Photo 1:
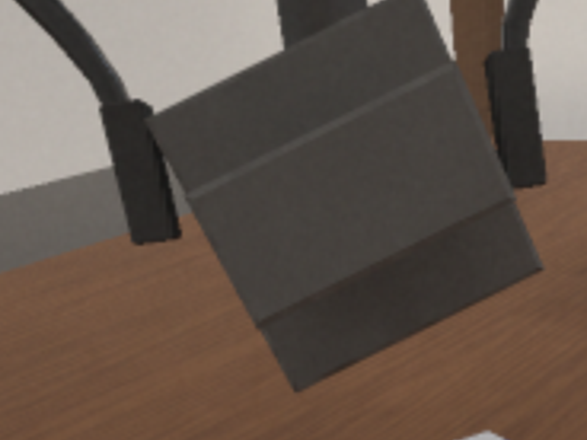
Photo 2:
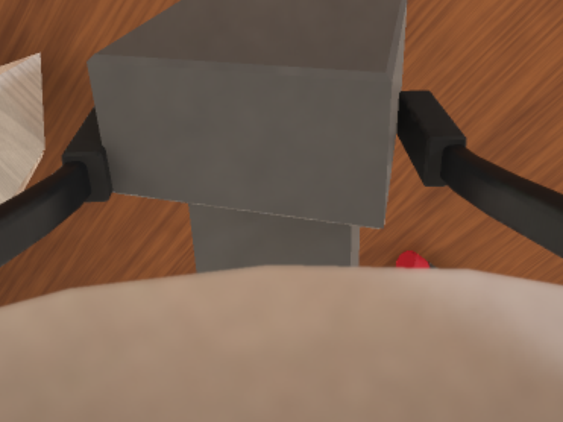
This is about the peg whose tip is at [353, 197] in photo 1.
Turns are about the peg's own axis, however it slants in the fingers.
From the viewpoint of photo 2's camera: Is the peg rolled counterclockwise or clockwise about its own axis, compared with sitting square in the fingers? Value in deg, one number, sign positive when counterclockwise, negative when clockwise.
-17

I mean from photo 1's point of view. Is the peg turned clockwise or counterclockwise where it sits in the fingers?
counterclockwise

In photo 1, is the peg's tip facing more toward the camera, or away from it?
toward

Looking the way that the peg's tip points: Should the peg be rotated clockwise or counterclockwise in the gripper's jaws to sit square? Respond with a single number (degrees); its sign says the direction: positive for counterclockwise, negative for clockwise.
17

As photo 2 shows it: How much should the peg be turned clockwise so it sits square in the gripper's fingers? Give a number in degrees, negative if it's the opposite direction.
-17
